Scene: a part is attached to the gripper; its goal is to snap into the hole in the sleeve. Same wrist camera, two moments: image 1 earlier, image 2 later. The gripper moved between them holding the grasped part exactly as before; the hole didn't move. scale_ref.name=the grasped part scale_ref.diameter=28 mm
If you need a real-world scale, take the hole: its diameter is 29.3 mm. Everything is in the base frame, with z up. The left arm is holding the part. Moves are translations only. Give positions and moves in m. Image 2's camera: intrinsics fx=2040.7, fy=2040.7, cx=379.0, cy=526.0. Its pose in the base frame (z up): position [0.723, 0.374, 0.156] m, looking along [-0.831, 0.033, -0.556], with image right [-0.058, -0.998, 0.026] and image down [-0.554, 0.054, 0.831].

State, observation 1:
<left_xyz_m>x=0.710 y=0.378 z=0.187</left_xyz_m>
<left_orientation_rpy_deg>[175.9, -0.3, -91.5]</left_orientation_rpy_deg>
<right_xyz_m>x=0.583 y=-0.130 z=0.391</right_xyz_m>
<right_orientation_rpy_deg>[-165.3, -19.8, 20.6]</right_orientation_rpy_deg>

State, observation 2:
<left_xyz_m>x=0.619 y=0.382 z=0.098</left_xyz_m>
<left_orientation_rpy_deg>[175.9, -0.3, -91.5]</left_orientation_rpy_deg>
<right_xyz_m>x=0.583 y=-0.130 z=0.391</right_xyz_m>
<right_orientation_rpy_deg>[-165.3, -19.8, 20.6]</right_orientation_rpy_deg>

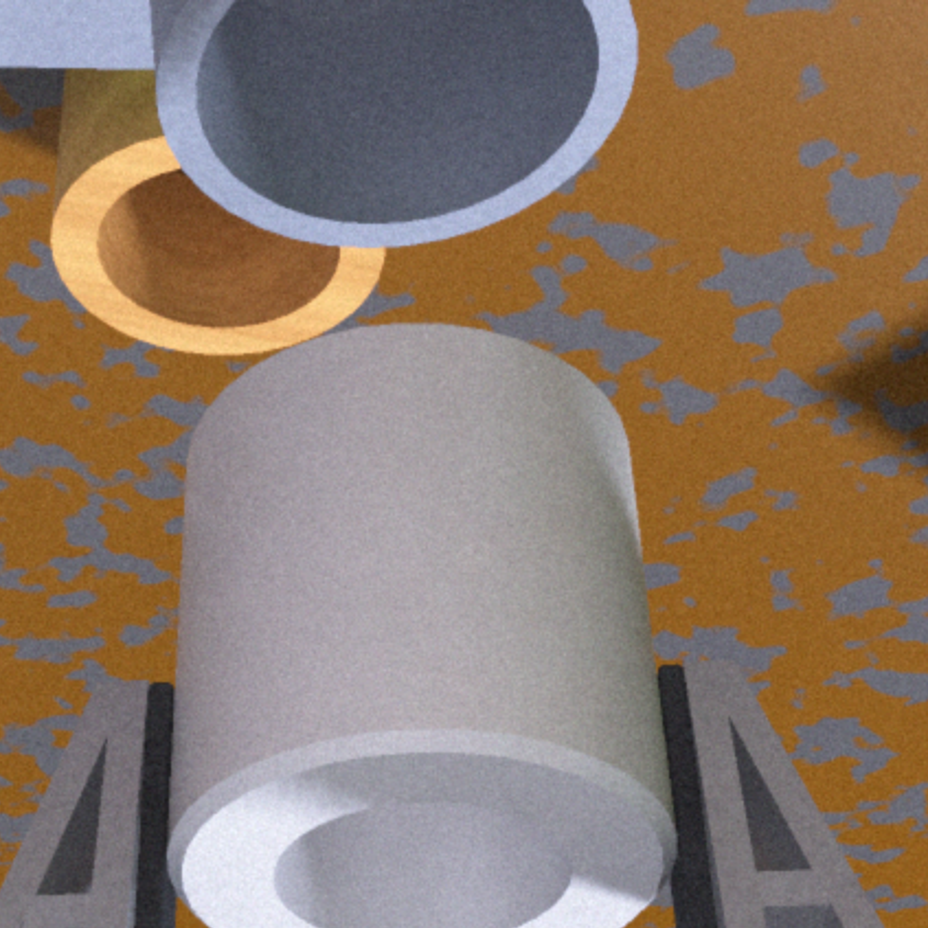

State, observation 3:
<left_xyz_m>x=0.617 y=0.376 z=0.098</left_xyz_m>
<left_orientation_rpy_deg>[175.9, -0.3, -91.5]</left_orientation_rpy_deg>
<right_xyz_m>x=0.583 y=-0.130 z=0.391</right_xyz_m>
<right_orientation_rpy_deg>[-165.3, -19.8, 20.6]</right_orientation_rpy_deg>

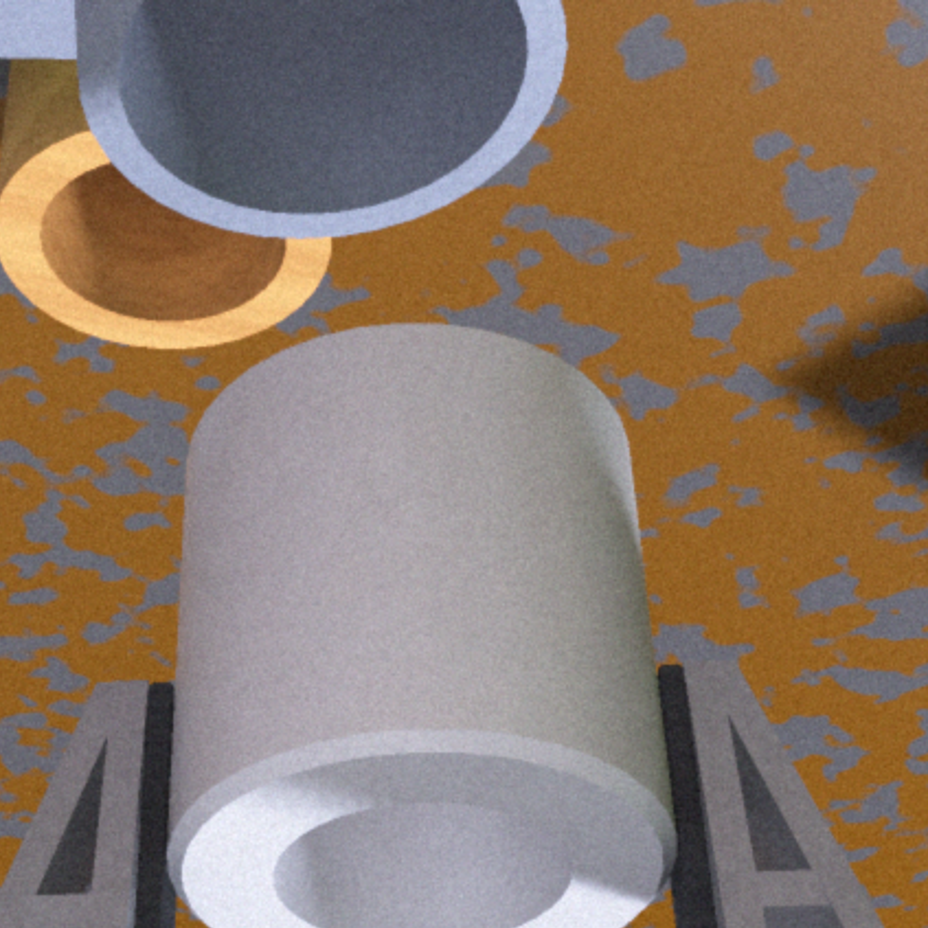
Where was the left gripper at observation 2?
x=0.619 y=0.382 z=0.098
